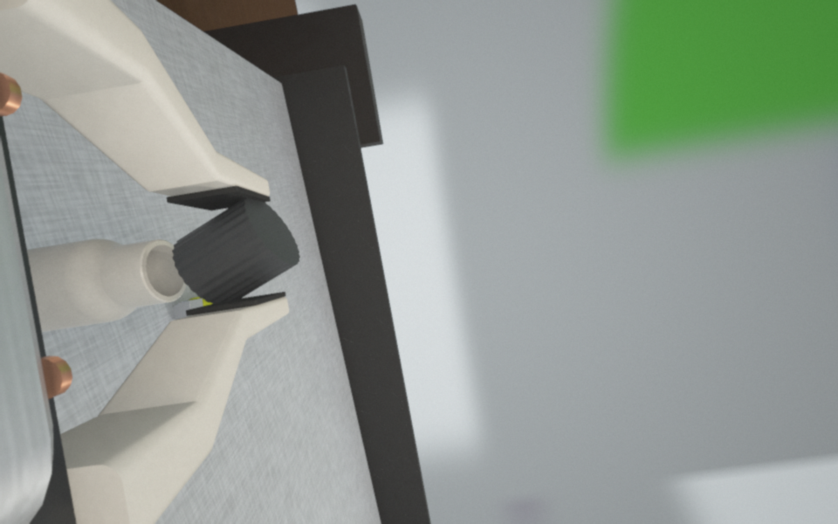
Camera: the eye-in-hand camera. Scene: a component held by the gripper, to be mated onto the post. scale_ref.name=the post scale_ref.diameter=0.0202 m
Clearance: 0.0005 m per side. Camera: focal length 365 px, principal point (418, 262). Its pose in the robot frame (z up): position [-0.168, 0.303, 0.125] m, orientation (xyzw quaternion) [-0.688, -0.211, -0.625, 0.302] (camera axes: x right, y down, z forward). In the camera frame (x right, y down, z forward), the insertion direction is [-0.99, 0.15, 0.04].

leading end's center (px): (207, 271)
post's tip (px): (166, 270)
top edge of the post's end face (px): (160, 240)
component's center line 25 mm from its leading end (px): (272, 231)
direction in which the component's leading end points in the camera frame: [-0.86, 0.51, 0.08]
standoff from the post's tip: 12.7 mm
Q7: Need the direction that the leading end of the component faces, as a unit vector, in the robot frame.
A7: [0.28, -0.24, -0.93]
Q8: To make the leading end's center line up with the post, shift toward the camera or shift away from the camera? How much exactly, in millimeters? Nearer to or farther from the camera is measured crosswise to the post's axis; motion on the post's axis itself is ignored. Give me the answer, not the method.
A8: toward, 0.3 mm
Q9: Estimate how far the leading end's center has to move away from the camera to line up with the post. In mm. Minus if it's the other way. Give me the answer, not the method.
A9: -0.3
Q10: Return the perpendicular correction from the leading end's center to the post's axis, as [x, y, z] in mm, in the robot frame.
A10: [-2.0, 1.4, 0.0]
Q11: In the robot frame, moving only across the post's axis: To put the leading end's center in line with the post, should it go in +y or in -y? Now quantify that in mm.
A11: +y, 1.4 mm
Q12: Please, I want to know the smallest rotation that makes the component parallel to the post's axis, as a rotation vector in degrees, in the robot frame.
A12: [14, 17, 0]
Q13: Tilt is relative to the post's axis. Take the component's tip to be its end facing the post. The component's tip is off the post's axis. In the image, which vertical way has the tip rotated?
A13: Down
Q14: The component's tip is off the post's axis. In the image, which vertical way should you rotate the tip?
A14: Up
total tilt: 22 degrees
